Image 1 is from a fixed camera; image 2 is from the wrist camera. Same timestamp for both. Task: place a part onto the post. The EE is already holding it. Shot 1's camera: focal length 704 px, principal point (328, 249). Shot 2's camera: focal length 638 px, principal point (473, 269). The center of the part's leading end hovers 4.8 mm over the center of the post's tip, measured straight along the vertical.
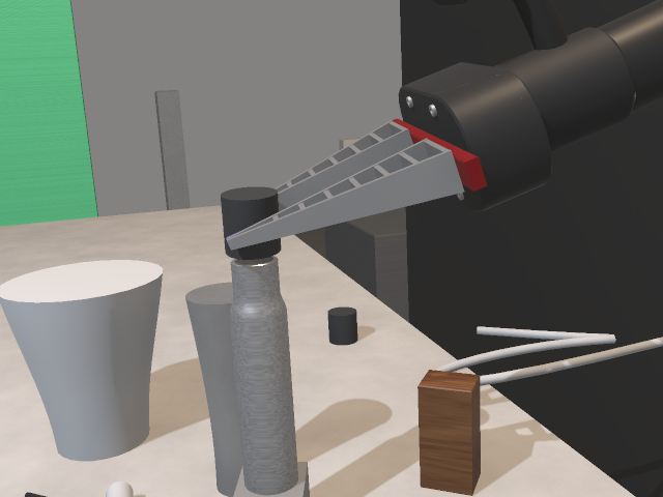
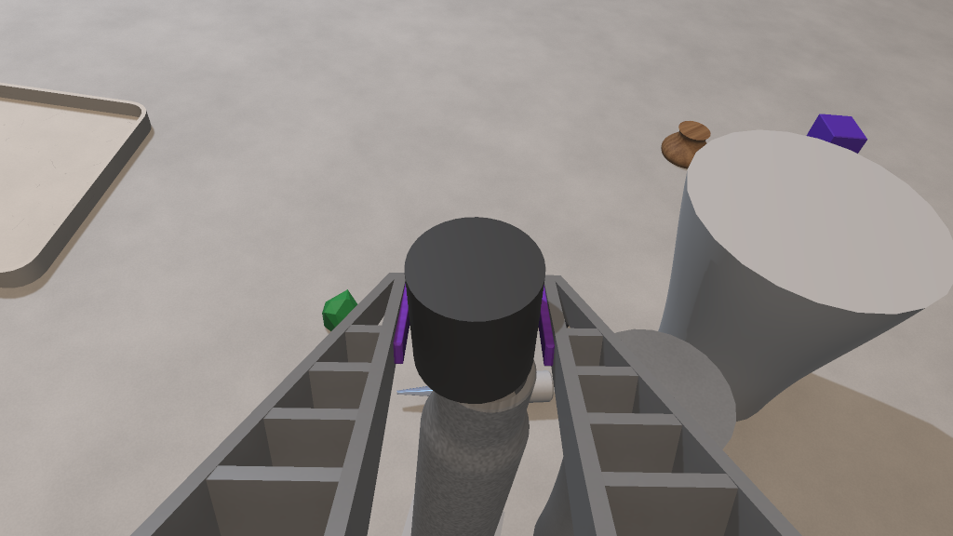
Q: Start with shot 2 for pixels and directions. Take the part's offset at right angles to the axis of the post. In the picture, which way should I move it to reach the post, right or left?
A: right
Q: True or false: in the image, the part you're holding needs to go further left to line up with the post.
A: False
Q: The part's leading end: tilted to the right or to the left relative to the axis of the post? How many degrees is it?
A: 5° right
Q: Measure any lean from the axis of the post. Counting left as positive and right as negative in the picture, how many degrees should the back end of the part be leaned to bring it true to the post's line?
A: -5°
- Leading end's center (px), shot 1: (253, 250)
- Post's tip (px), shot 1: (254, 259)
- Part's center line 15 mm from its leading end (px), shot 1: (251, 218)
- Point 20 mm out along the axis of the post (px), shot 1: (250, 215)
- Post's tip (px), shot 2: (487, 366)
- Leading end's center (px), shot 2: (473, 351)
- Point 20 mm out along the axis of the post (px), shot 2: (500, 307)
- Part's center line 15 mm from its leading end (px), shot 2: (474, 305)
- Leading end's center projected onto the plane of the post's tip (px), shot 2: (471, 364)
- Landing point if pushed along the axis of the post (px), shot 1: (254, 261)
